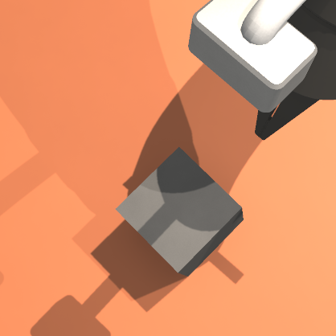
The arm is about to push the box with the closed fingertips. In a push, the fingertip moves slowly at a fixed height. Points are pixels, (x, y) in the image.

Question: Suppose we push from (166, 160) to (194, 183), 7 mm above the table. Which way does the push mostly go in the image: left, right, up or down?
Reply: right

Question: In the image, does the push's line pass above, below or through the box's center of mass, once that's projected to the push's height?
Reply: Above it

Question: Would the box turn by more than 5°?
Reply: Yes
